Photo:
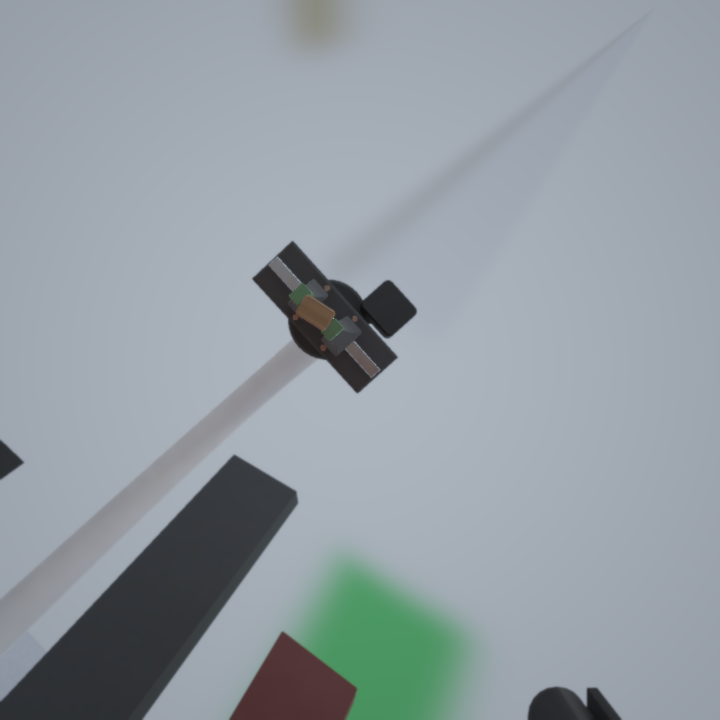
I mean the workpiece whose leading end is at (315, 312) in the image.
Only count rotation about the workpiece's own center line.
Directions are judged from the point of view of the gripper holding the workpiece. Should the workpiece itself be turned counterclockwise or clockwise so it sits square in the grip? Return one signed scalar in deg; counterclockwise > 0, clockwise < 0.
+15
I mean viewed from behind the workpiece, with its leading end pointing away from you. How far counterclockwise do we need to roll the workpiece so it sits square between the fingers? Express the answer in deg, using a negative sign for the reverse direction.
+15
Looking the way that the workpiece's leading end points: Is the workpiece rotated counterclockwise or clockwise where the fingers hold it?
Clockwise
